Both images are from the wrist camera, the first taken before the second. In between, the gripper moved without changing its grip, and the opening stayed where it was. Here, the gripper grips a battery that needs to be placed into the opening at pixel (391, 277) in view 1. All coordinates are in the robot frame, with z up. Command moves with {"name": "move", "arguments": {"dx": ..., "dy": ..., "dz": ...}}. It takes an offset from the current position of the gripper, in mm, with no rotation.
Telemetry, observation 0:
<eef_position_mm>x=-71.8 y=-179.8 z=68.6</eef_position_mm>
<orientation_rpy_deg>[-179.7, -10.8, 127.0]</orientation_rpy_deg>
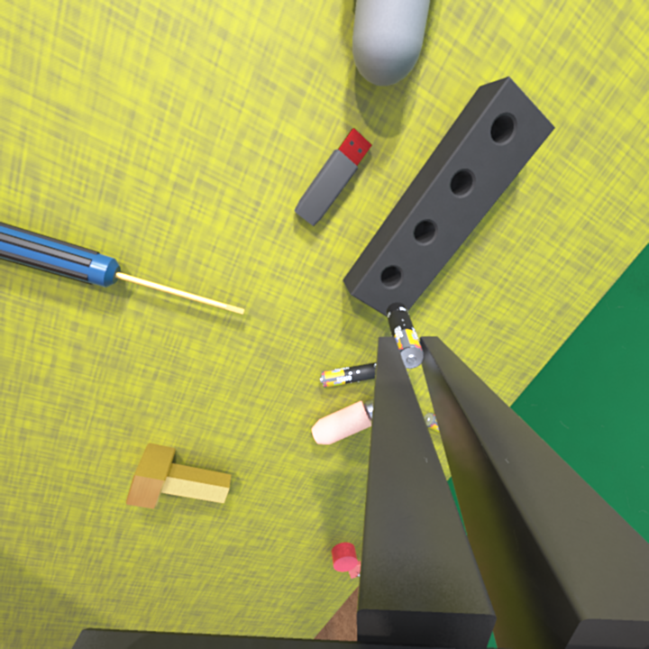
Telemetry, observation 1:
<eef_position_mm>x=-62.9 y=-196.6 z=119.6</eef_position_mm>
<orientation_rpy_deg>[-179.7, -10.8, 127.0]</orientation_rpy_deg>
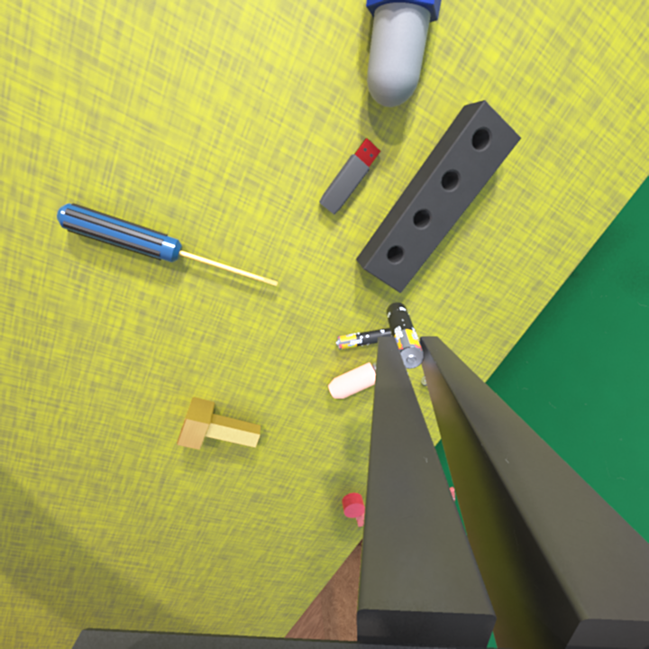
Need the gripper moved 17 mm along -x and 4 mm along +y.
{"name": "move", "arguments": {"dx": -17.0, "dy": 4.0, "dz": 0.0}}
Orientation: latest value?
[-179.7, -10.8, 127.0]
